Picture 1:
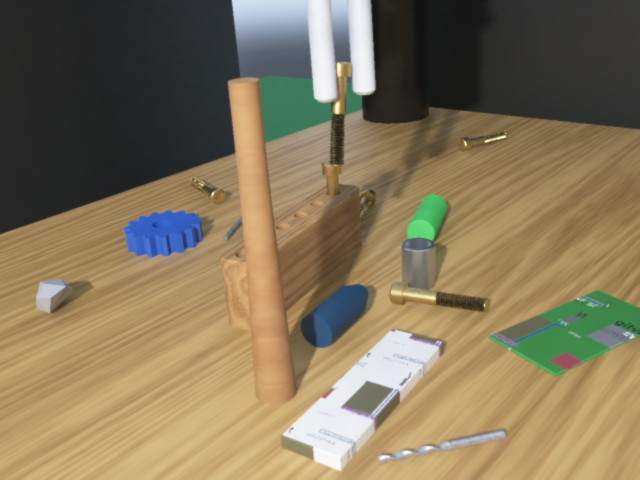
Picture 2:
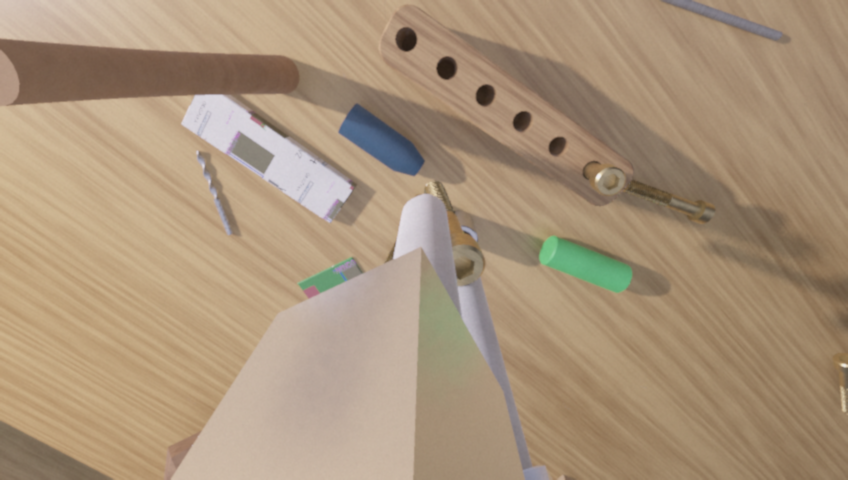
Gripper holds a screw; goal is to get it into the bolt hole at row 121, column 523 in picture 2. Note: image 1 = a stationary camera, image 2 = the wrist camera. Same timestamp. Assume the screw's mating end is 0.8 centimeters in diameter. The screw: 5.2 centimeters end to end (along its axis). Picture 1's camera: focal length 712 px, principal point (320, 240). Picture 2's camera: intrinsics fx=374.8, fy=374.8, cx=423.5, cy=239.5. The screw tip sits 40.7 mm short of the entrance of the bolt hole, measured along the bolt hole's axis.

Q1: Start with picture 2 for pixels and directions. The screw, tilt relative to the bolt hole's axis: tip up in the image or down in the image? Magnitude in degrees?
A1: 5° up
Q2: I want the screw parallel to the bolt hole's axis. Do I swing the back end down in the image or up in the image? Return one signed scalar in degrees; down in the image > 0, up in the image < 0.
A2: -5
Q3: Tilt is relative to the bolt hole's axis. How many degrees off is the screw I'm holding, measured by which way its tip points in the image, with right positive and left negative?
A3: -8°
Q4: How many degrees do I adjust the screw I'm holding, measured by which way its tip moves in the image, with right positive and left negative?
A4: 8°
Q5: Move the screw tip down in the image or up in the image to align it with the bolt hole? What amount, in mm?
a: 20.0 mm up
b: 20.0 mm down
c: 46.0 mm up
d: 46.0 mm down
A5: a
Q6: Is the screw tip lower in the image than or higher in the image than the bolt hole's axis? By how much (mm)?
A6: 20.0 mm lower
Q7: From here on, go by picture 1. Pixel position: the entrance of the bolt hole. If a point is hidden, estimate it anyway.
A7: (301, 214)
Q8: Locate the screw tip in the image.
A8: (336, 164)
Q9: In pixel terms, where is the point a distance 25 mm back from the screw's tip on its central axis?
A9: (338, 116)
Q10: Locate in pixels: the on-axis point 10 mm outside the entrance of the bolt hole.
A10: (300, 198)
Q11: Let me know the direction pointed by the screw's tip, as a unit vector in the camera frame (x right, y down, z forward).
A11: [-0.02, 0.97, 0.25]
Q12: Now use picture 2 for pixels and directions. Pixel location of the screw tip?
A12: (434, 190)
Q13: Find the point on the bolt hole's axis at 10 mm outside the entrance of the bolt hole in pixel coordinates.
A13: (528, 124)
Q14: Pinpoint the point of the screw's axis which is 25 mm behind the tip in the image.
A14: (444, 220)
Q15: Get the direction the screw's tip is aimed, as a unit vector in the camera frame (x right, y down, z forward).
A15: [-0.11, -0.48, 0.87]
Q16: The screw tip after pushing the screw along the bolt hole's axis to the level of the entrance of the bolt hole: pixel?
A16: (435, 166)
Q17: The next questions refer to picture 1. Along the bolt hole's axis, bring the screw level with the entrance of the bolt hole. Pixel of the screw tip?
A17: (340, 236)
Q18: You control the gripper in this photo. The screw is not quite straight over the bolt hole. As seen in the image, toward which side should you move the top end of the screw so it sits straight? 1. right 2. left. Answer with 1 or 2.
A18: 2
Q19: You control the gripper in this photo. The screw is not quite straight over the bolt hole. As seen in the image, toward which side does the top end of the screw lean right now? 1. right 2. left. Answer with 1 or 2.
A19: 1
